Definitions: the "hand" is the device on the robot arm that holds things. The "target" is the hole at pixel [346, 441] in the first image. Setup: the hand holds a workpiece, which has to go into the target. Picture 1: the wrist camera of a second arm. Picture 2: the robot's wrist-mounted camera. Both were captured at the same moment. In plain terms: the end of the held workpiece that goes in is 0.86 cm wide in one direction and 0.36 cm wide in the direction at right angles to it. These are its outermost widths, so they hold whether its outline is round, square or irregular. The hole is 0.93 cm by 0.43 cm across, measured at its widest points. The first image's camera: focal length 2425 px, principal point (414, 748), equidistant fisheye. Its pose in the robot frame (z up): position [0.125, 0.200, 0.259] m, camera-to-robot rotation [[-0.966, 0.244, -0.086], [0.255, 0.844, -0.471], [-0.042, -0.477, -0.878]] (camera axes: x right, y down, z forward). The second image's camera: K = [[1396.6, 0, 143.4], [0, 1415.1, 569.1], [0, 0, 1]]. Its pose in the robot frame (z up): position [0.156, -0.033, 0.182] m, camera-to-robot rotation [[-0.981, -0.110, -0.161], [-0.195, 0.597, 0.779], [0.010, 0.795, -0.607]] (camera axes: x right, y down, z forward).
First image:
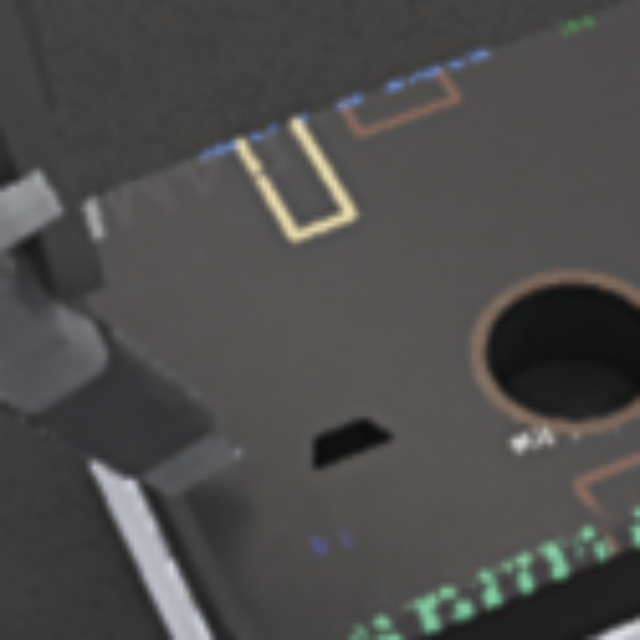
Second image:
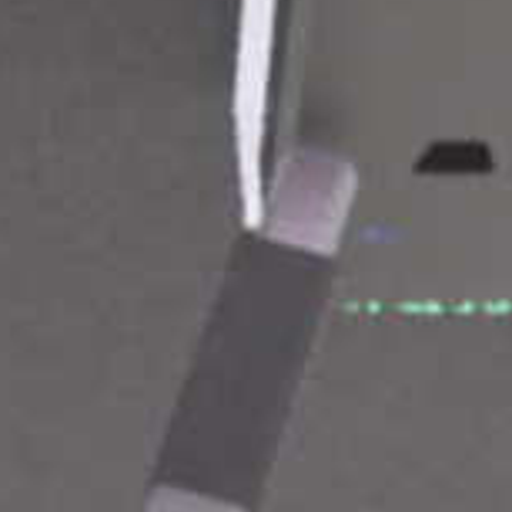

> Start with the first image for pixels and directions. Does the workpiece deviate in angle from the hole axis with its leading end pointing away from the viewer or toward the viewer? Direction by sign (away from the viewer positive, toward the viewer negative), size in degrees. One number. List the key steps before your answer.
Leading end at (199, 463)
50 mm back along its center line: (20, 344)
If it were straight, that would be at (133, 127)
The difference has a component of 158.1 px toward the viewer
At about 8.86 px/mm, that's 158.1 / 8.86 = 17.8 mm
Its rear end leans asin(17.8 / 50) = 21° that way, so its leading end points away from the viewer
=> 21
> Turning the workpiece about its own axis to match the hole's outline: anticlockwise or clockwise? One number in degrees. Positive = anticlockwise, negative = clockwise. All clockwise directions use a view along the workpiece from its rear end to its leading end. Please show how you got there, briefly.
Across its leading end, its midline runs from (164, 484) to (234, 441)
Matched to the hole, that would run from (164, 483) to (234, 442)
So it's rolled about 0°
=> 0
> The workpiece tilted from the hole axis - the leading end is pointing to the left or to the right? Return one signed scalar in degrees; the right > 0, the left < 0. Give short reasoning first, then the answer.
Leading end at (199, 463)
50 mm back along its center line: (20, 344)
If it were straight, that would be at (133, 127)
The difference has a component of 138.5 px to the left
At about 11.82 px/mm, that's 138.5 / 11.82 = 11.7 mm
Its rear end leans asin(11.7 / 50) = 14° that way, so its leading end points to the right
=> 14
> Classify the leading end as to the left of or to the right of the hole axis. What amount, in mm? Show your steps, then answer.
Leading end at (199, 463), hole at (346, 441)
Gap along the axis ≈ 3.4 mm
Pushed straight in, it lands at (203, 482)
Its miss has a component of 148.1 px to the left
Scale that way ≈ 9.64 px/mm
Offset = 148.1 / 9.64 = 15.4 mm
=> 15.4 mm left
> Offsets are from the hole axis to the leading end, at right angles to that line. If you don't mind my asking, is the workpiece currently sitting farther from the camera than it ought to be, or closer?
closer
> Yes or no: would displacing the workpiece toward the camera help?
No
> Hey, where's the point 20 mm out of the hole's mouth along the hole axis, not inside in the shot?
(333, 320)
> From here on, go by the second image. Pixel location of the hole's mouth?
(455, 157)
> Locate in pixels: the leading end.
(320, 160)
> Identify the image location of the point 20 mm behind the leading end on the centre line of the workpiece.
(266, 317)
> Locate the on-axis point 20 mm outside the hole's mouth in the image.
(484, 281)
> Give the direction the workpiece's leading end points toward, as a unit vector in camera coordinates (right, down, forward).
[0.32, -0.89, 0.33]
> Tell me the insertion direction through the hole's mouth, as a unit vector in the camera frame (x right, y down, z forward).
[-0.01, -0.79, 0.61]
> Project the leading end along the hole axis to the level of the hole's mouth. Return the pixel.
(318, 140)
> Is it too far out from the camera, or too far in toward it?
Too far in toward the camera, 6.6 mm.
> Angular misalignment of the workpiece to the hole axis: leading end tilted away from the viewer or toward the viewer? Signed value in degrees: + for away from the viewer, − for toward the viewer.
-11
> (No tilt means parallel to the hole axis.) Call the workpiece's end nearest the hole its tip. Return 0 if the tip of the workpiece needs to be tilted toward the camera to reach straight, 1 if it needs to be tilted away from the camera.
1
